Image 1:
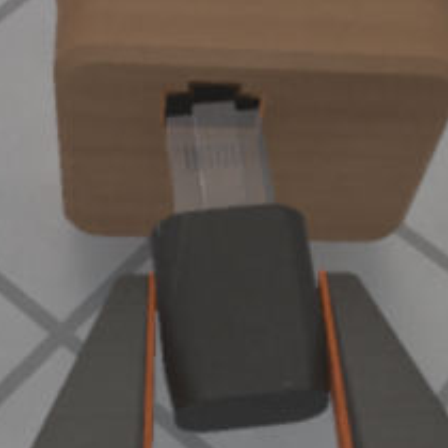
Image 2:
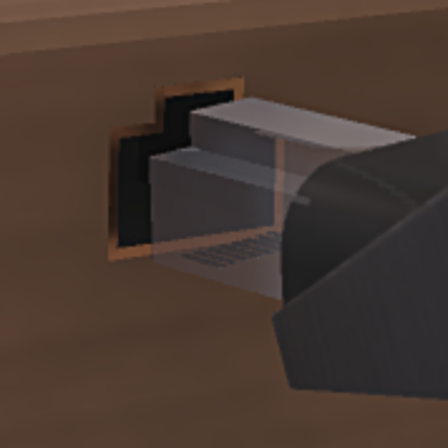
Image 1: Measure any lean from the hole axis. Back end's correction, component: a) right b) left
b
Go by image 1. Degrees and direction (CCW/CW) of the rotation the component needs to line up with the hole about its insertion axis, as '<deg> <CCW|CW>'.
4 CW
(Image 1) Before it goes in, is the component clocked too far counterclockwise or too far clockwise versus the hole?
counterclockwise
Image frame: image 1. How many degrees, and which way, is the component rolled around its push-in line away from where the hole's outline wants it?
4° counterclockwise.
